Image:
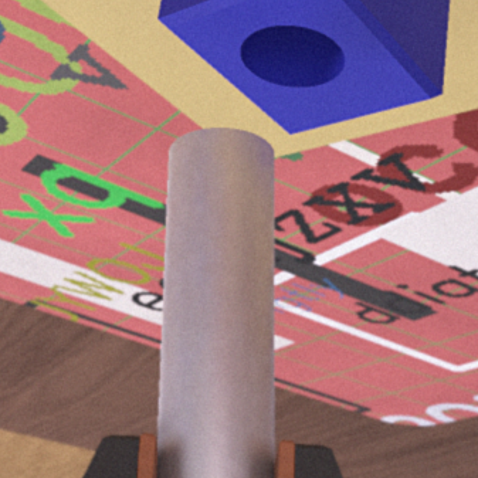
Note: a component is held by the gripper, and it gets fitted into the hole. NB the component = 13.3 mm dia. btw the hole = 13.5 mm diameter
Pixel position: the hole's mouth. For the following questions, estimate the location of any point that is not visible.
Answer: (292, 57)

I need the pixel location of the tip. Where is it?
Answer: (221, 154)

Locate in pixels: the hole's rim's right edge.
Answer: (344, 65)

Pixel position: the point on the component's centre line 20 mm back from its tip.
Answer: (218, 303)

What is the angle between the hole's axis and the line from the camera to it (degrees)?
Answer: 56

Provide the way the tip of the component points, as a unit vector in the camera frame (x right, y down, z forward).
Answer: [0.02, -0.94, 0.34]

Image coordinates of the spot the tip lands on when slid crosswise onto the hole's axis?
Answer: (279, 154)

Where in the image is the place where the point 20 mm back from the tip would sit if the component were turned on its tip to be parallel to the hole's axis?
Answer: (198, 302)

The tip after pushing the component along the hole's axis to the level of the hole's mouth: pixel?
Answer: (236, 59)

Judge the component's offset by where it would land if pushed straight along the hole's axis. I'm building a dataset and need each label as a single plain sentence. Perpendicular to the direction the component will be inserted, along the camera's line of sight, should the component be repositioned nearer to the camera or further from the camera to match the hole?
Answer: It should be repositioned nearer to the camera.

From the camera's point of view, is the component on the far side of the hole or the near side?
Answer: The far side

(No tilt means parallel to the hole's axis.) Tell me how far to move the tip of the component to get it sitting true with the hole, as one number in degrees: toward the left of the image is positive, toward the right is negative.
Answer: -7°

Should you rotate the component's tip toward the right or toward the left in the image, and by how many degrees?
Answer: Toward the right, 7°

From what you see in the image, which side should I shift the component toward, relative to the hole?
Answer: The right
